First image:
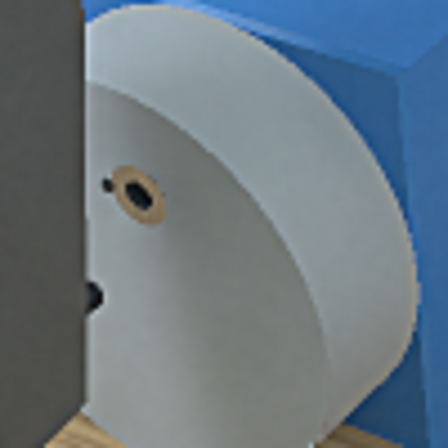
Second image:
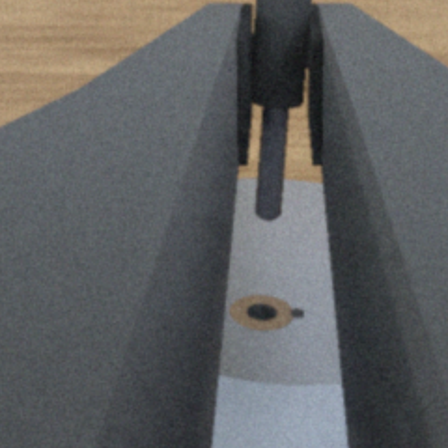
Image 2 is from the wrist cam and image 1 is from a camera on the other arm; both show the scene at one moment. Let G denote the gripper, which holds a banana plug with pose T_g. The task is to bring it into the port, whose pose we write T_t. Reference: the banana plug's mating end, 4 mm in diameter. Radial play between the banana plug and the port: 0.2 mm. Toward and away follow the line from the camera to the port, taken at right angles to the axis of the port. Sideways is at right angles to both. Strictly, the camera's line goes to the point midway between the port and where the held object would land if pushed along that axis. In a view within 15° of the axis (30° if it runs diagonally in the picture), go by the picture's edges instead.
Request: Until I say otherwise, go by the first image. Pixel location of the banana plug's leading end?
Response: (94, 290)

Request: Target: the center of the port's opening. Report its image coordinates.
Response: (138, 195)

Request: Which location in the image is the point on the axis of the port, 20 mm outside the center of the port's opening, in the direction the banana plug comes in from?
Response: (38, 277)

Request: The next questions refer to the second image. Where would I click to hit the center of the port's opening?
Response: (262, 312)

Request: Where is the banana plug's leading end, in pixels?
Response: (267, 216)

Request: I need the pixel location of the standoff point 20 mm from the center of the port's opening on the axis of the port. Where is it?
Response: (271, 180)

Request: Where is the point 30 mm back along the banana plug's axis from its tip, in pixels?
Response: (282, 19)

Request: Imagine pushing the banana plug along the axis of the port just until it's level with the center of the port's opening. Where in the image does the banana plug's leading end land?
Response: (262, 282)

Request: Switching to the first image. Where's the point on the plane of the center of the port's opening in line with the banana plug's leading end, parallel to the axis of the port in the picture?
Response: (146, 246)

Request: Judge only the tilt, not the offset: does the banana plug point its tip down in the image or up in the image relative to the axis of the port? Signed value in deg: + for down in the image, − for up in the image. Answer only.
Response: 0.0

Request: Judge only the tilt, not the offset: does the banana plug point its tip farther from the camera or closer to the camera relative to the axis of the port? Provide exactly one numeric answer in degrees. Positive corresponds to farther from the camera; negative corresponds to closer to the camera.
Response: 0.0

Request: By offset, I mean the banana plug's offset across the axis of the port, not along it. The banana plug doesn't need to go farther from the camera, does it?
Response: No, it doesn't.

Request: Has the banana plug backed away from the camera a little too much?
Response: Yes

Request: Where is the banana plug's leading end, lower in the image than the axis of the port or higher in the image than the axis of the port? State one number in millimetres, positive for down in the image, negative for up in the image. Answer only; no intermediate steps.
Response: 6
